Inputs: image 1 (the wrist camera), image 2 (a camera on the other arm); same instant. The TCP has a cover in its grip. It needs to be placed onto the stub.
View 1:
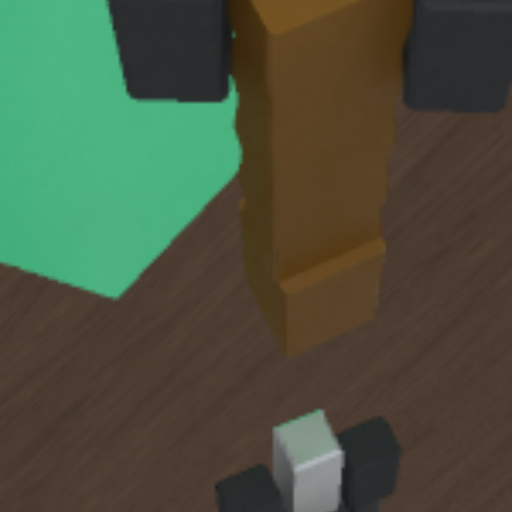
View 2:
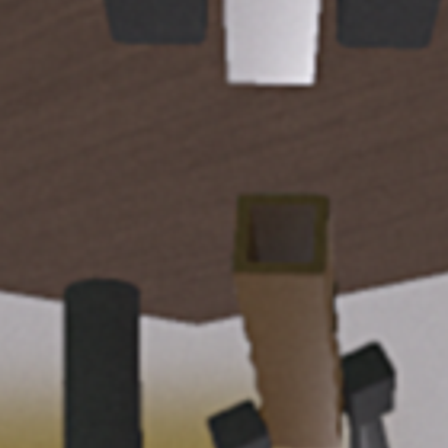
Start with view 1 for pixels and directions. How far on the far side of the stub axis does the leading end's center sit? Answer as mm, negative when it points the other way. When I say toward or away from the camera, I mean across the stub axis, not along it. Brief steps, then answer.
View 1: leading end at [309, 296], stub at [308, 438]
View 2: leading end at [280, 233], stub at [271, 48]
Let g be the gap along the axis, d the offset away from view 1's camera, and s the offset to the right in view 1
s ≈ -0.7 mm
In view 1 it looks 20.9 mm out along the axis: 0.44 g + 0.9 d = 20.9
In view 2 it looks 28.4 mm out along the axis: 0.49 g - 0.78 d + 0.39 s = 28.4
Solving: g = 53.7 mm, d = -3.0 mm
Final answer: -3.0
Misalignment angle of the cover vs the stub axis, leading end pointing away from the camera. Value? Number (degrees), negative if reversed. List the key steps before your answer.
Leading end at [309, 296]
50 mm back along its center line: [315, 132]
If it were straight, that would be at [318, 67]
The difference has a component of 60.4 px toward the camera
At about 6.89 px/mm, that's 60.4 / 6.89 = 8.8 mm
Its rear end leans asin(8.8 / 50) = 10° that way, so its leading end points away from the camera
Final answer: 10
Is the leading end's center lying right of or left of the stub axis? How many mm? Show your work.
Leading end at [309, 296], stub at [308, 438]
Gap along the axis ≈ 54.1 mm
Pushed straight on, it lands at [303, 453]
Its miss has a component of 3.7 px left
Scale that way ≈ 5.52 px/mm
Offset = 3.7 / 5.52 = 0.7 mm
Final answer: Left, 0.7 mm
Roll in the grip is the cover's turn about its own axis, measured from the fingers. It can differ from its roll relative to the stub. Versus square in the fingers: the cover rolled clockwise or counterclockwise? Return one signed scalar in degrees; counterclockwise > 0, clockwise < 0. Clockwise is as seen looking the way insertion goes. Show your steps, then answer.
Across its leading end, its midline runs from [264, 316] to [354, 275]
Square in the fingers, that would run from [259, 294] to [360, 297]
So it's rolled about 28° counterclockwise
Final answer: 28
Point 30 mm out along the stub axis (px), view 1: [311, 358]
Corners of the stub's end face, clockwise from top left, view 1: [278, 428], [319, 412], [338, 449], [296, 466]
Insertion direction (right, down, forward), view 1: [-0.03, 0.47, 0.88]
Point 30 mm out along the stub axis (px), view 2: [269, 154]
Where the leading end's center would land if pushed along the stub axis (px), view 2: [287, 67]
